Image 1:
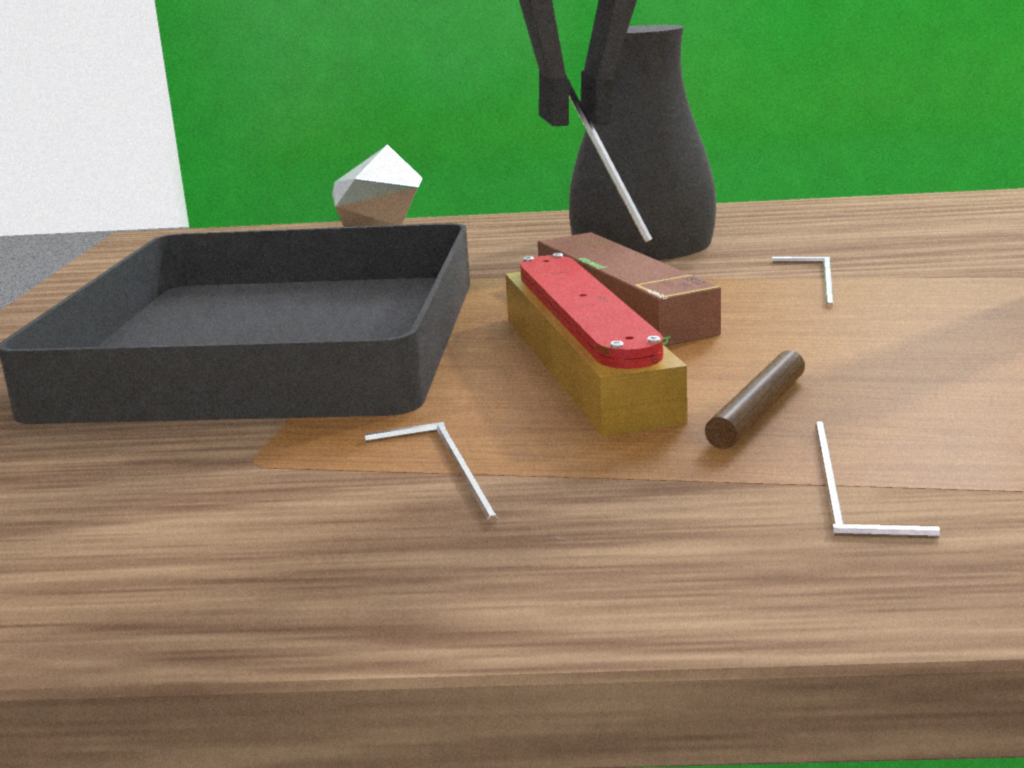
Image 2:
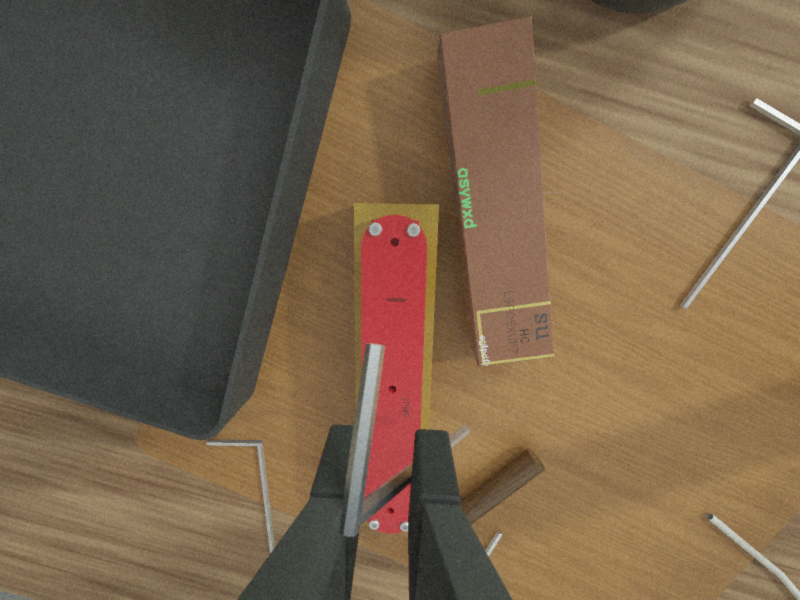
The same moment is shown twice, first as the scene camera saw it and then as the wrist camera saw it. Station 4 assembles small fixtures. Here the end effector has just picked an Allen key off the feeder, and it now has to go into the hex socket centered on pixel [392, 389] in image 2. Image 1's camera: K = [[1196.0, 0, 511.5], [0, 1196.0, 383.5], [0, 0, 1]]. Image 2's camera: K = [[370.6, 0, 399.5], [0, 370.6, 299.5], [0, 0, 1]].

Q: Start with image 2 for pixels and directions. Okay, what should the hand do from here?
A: Swing the Allen key's tail end 19° to the right and 23° further from the camera, pivoting on its tip. Roll it 2° anticlockwise, as seen from its tail end. Move the Allen key 28.1 mm to the left and 5.5 mm nearer to the camera. Then push it straight in.

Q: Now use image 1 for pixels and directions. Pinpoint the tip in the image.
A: [648, 240]

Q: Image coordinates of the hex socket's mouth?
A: [583, 295]

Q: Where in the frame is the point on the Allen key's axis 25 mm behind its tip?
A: [621, 187]

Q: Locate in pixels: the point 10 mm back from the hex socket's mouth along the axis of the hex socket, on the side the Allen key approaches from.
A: [582, 272]

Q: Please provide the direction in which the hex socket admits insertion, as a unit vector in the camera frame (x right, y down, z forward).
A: [0.06, 0.93, 0.35]

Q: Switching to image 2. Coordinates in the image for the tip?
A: [465, 429]

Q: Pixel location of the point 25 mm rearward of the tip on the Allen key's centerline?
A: [447, 444]

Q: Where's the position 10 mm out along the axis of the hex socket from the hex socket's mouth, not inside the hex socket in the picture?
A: [390, 401]

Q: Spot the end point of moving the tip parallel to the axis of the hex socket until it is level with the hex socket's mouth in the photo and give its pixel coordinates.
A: [459, 399]

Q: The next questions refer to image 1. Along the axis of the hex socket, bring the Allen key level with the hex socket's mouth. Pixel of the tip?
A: [649, 289]
